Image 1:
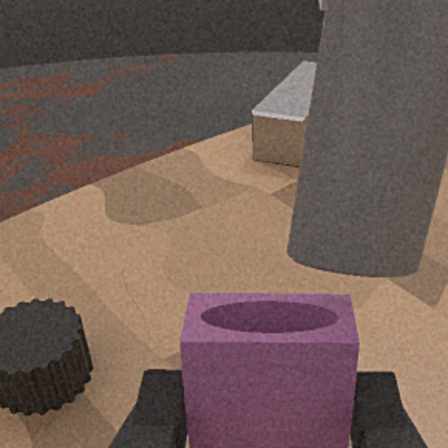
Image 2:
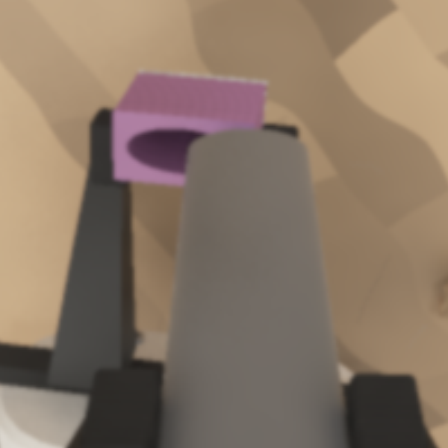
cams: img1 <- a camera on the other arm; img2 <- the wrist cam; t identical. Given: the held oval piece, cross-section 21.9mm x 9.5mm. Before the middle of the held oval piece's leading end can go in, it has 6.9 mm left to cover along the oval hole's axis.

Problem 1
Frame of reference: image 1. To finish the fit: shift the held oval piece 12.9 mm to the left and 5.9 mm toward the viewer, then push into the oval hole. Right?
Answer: No. Swing the held oval piece's tail end 7 degrees to the left, pivoting on its tip. Twist it 3 degrees clockwise, as seen from its tail end. Then make that move, and push it straight in.
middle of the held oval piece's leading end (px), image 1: (352, 264)
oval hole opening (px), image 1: (269, 316)
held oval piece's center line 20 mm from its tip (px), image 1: (377, 146)
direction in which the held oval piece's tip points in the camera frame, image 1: [-0.14, 0.81, 0.57]
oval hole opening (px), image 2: (182, 151)
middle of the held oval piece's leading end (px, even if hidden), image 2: (248, 150)
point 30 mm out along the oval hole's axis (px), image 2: (151, 226)
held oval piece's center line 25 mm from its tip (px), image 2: (249, 214)
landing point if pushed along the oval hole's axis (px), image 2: (252, 135)
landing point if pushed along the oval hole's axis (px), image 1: (349, 301)

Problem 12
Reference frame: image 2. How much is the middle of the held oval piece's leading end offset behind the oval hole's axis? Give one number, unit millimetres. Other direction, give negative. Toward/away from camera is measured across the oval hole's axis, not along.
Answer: -8.2

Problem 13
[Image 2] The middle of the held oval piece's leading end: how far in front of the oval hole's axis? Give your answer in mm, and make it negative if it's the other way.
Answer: 8.2
